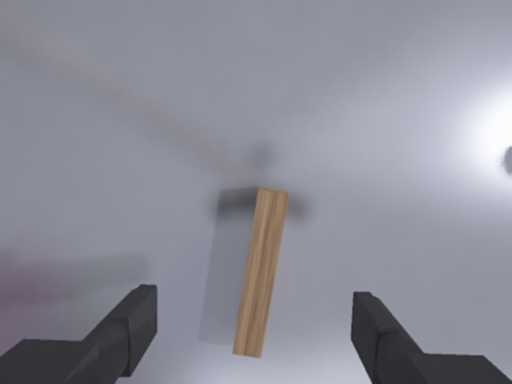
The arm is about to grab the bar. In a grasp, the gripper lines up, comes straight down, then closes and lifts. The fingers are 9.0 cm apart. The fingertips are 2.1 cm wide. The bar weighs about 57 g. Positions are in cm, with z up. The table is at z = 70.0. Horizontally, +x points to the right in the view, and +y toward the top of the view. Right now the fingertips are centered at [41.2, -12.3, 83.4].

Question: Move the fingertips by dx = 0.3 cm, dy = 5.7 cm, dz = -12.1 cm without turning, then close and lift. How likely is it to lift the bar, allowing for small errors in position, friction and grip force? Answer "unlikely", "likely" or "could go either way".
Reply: could go either way

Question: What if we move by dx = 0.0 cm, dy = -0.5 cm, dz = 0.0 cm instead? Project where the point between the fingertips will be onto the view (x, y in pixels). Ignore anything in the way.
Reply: [253, 323]

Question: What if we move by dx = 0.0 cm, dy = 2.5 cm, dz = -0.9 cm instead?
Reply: [254, 254]

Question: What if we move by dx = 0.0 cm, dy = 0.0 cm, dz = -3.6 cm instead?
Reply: [255, 283]

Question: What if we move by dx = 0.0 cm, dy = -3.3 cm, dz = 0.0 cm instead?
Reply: [254, 378]

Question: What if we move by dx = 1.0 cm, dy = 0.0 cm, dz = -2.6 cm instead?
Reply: [274, 290]

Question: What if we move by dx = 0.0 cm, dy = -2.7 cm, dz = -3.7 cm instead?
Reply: [255, 326]

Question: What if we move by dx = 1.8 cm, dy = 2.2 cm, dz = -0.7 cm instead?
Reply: [291, 262]
